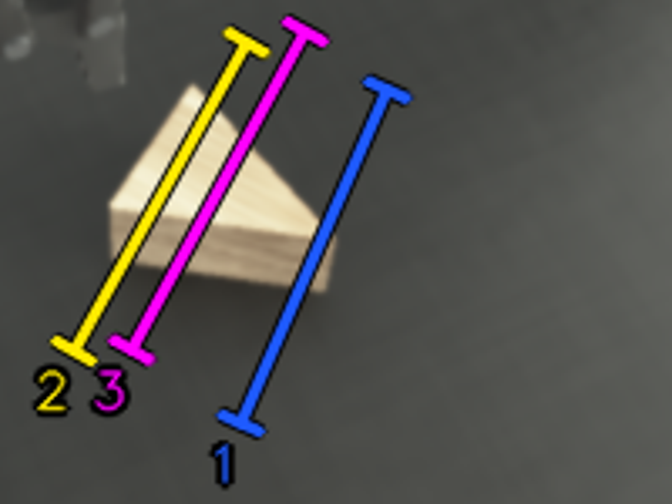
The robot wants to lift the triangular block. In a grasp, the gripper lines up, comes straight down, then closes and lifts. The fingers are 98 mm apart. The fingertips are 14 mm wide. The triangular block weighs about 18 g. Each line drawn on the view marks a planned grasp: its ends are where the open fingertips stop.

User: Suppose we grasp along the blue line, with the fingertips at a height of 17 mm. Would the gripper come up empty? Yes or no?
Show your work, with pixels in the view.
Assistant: Open fingertips: (240, 423) and (387, 89)
Way in: clear.
The fingers overlap it by 12 mm from their tips.
Width at the pads: 8 mm
Once gripped, the pads press on it about 20° from head-on.
Weight: about 18 g
Center of mass: (210, 203), 28 mm horizontally from the middle of where it's gripped
The pads can hold that.
Answer: No
